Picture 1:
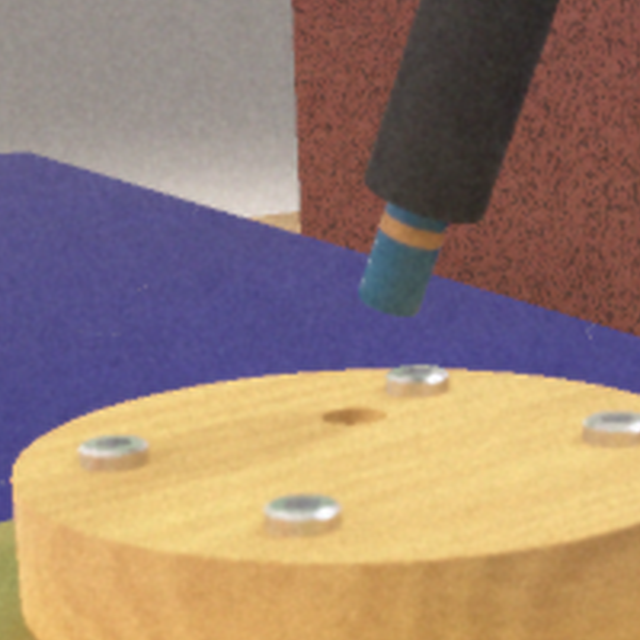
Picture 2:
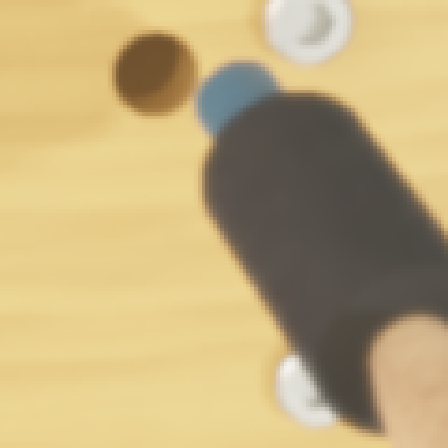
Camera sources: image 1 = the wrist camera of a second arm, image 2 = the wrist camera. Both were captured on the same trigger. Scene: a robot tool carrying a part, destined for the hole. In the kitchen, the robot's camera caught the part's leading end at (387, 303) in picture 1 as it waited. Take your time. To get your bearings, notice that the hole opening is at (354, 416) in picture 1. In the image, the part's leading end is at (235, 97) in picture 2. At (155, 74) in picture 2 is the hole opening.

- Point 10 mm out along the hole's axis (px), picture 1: (350, 293)
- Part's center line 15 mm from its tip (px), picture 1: (446, 127)
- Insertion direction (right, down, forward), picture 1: [0.04, 0.95, 0.31]
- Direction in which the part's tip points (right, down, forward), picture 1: [-0.28, 0.85, 0.45]
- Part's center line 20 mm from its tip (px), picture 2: (351, 265)
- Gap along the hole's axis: 8.7 mm
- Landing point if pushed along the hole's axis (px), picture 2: (213, 77)
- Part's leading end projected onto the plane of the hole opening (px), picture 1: (390, 409)

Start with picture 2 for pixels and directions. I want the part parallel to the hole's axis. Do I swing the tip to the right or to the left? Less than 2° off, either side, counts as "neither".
Right

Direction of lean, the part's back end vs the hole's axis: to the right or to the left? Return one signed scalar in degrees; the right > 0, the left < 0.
+10

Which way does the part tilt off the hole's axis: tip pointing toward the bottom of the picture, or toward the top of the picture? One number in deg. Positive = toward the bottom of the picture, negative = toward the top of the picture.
-18

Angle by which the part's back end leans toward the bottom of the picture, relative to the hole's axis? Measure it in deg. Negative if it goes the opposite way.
+18

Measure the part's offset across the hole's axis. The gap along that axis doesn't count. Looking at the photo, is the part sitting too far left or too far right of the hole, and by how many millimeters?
Too far right, 3.5 mm

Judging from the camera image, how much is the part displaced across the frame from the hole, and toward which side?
3.5 mm toward the right
